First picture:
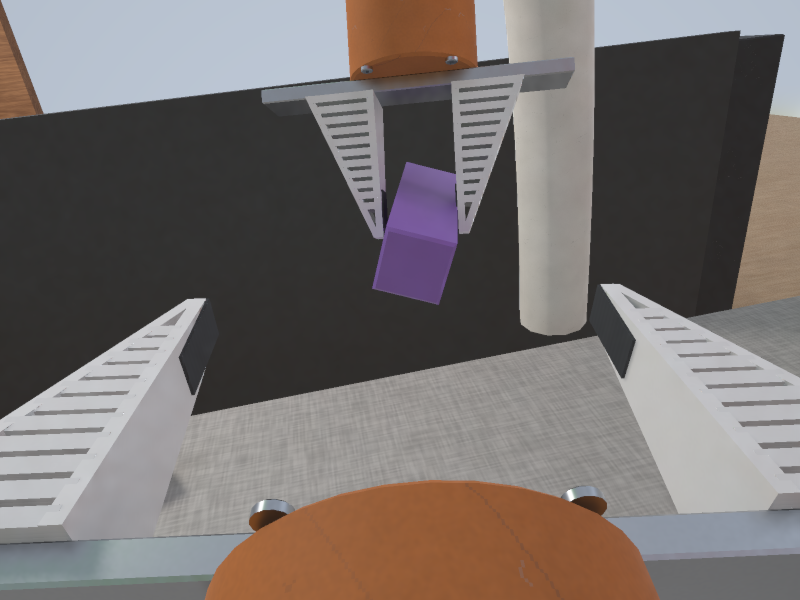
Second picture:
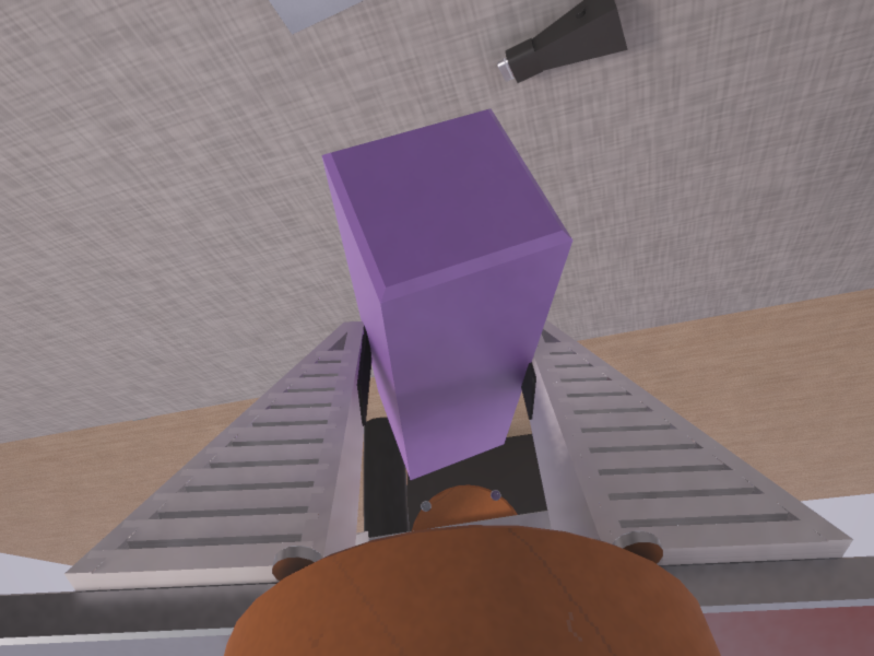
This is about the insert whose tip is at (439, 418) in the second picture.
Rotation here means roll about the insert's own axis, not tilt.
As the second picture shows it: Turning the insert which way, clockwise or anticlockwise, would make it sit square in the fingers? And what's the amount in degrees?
18.9° clockwise
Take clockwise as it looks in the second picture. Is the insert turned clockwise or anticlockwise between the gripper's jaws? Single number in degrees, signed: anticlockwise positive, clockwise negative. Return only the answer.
+18.9
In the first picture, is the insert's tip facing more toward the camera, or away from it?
Toward
